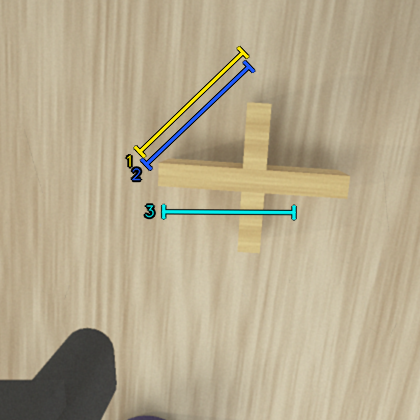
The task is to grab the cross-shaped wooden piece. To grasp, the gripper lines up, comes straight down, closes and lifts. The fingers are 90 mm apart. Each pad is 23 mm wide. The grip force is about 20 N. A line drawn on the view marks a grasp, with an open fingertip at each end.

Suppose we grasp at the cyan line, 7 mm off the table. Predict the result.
It's held firmly, and lifts cleanly.
